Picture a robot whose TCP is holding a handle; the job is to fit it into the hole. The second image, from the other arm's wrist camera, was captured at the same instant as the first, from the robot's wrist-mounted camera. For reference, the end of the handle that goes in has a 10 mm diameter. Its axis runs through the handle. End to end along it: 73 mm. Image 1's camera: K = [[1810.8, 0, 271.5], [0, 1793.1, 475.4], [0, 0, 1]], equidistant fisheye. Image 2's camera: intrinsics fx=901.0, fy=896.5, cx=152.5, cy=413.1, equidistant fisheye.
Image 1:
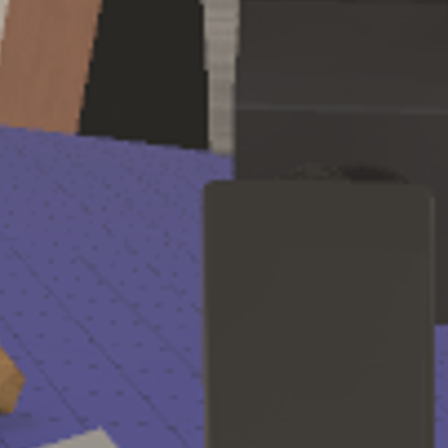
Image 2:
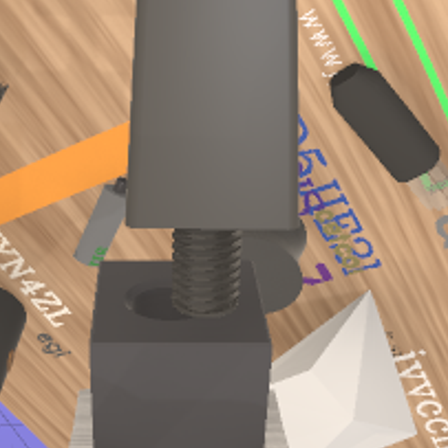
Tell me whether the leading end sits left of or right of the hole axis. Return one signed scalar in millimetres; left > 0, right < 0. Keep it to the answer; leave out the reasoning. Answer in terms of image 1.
5.0
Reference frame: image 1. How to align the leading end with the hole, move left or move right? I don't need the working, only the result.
right
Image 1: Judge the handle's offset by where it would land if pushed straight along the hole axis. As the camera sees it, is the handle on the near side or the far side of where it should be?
the near side
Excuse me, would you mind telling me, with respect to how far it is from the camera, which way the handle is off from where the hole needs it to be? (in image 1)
Too near the camera
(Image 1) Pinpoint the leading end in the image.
[313, 202]
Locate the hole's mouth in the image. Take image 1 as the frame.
[361, 218]
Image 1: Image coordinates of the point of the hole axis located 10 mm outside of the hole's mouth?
[364, 263]
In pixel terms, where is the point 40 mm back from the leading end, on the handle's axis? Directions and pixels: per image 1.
[316, 414]
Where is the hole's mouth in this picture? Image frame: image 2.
[169, 298]
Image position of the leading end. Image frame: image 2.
[204, 303]
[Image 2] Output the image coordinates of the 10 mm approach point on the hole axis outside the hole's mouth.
[169, 236]
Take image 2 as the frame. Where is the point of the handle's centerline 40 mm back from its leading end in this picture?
[212, 30]
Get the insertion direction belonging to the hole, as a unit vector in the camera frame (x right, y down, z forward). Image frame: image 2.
[0.00, 0.82, 0.58]
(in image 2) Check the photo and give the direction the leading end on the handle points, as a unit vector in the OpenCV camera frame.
[0.00, 0.82, 0.57]
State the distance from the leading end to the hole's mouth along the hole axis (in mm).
0.2 mm
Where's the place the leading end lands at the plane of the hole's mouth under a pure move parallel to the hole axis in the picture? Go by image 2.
[204, 304]
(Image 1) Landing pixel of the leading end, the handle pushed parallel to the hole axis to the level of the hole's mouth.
[313, 201]
